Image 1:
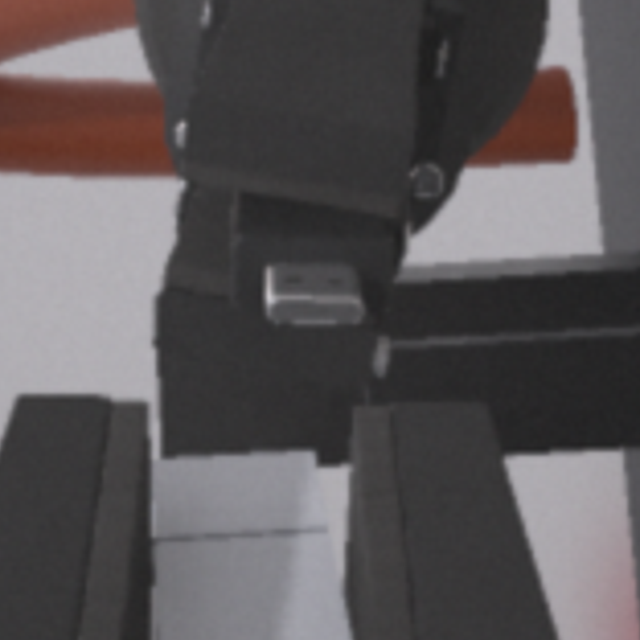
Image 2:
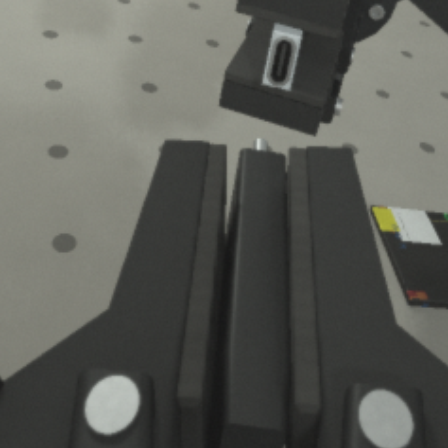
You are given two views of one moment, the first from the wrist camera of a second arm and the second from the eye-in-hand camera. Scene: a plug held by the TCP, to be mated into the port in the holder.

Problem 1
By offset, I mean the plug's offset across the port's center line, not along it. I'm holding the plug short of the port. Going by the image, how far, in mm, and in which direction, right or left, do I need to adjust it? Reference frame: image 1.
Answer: 9 mm, left
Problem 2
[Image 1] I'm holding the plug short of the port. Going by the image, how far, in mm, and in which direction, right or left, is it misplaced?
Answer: 9 mm, right
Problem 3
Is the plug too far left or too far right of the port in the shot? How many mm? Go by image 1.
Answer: Right, 9 mm
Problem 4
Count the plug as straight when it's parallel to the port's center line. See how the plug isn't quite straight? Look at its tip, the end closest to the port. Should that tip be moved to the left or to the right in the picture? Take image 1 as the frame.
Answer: Right
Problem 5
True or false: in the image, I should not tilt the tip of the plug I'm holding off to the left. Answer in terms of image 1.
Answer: True
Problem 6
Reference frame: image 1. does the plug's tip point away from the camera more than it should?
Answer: no
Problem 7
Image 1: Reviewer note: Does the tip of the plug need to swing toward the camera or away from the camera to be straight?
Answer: The tip needs to swing 7.5° away from the camera.
